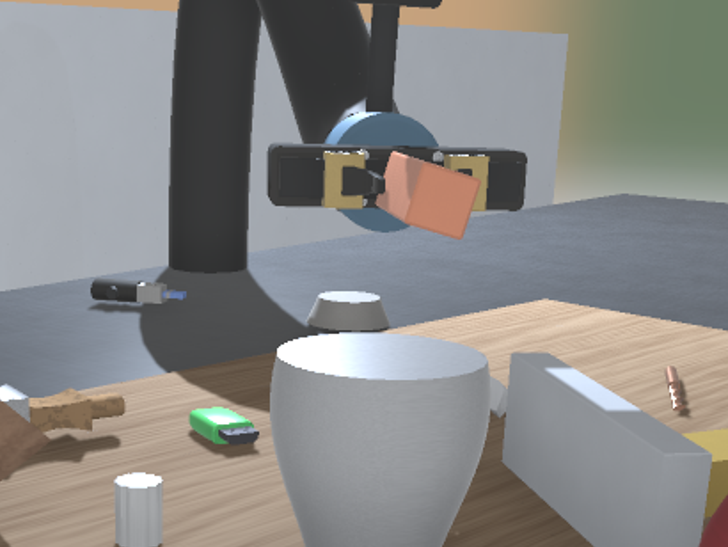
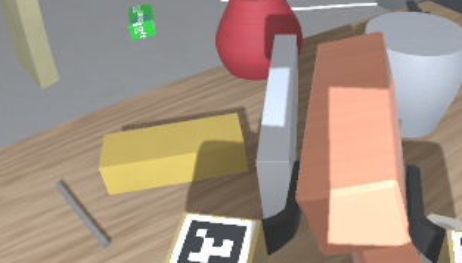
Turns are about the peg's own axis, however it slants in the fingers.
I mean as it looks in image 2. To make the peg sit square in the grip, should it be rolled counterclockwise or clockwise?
Clockwise
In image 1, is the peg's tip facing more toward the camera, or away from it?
Toward
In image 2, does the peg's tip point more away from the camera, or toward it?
Away
